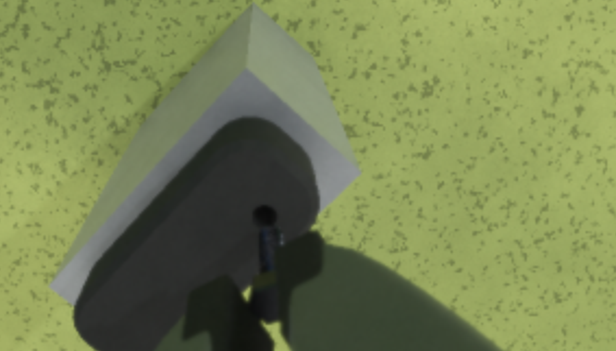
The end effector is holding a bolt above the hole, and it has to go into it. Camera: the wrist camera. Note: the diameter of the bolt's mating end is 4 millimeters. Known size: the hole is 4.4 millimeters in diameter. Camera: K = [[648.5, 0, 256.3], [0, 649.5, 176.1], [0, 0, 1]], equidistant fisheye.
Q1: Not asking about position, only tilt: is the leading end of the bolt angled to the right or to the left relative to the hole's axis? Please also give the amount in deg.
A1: 0 degrees
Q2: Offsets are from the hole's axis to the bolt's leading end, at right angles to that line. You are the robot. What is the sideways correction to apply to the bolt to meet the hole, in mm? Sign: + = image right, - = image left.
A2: -1.0 mm
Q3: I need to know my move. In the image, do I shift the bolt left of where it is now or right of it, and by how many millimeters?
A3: Left of it, 1.0 mm
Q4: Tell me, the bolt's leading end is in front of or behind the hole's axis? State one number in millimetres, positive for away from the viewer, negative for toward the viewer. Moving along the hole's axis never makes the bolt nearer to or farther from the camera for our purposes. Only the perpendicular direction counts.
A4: 2.2
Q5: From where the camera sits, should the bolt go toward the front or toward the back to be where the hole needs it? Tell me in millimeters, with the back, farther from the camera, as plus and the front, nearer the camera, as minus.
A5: -2.2 mm
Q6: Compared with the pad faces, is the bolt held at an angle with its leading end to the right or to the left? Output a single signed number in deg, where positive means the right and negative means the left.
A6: 1
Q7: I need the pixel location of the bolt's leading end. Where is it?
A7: (270,235)
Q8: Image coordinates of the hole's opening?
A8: (264,217)
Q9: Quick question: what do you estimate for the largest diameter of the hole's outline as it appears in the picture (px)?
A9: 26 px
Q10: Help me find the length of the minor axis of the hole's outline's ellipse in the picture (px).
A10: 23 px
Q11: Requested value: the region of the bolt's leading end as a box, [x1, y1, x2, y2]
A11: [258, 224, 282, 245]
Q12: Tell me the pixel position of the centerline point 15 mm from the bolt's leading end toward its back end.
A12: (272,281)
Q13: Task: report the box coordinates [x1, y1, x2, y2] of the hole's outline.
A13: [251, 205, 277, 228]
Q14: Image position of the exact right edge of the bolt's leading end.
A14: (282,234)
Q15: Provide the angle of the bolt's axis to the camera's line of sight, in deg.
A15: 26 degrees
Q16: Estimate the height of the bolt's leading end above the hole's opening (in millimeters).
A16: 2.4 mm
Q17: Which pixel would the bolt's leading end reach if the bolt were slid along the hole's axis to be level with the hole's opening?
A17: (270,228)
